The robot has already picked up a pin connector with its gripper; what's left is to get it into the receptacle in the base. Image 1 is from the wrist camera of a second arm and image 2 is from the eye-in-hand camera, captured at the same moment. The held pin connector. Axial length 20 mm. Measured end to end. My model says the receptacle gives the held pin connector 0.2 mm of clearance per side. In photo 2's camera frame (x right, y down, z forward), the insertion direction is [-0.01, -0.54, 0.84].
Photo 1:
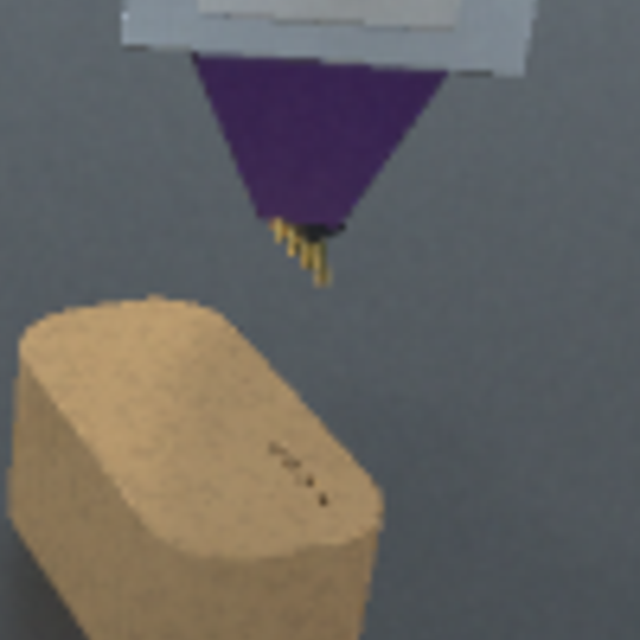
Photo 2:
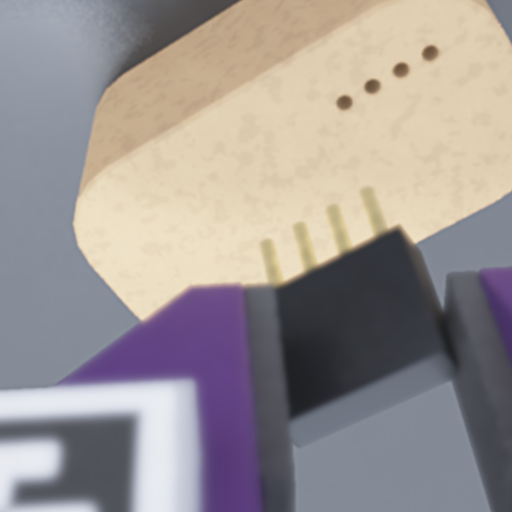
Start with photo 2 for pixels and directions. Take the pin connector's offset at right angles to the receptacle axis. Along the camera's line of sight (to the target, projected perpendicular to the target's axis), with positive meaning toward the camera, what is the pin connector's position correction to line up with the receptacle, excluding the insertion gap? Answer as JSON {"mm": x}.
{"mm": 0.8}
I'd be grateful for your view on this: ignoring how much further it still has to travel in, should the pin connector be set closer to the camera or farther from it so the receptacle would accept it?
closer
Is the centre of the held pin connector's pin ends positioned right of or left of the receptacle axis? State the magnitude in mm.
left, 9.9 mm
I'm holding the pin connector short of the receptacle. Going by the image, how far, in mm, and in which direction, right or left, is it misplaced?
9.9 mm, left
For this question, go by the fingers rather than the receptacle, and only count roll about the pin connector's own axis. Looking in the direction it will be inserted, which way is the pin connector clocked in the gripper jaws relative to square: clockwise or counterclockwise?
Counterclockwise
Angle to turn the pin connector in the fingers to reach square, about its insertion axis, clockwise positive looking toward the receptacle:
+29°
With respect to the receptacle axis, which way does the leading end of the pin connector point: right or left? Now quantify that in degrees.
left, 4°
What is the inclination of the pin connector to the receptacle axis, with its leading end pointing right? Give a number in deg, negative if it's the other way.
-4
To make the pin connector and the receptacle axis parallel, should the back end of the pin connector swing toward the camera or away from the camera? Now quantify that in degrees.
toward, 15°
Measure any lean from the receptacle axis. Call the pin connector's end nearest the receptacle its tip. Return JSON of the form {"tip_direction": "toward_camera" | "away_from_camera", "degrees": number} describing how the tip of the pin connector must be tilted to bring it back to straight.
{"tip_direction": "away_from_camera", "degrees": 15}
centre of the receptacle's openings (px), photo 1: (298, 472)
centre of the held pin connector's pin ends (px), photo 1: (301, 259)
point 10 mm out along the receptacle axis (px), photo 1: (310, 399)
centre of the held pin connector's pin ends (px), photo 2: (316, 218)
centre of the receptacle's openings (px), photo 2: (387, 79)
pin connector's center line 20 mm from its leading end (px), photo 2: (368, 399)
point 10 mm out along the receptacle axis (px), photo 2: (401, 122)
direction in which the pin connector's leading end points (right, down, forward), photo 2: [-0.14, -0.71, 0.69]
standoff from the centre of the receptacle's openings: 22.3 mm
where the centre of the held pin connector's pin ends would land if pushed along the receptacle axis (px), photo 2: (299, 108)
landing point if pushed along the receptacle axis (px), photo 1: (277, 424)
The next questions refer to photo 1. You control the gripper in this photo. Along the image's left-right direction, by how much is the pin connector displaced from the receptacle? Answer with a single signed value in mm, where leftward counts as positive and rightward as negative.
+3.3 mm
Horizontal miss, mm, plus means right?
-3.3 mm
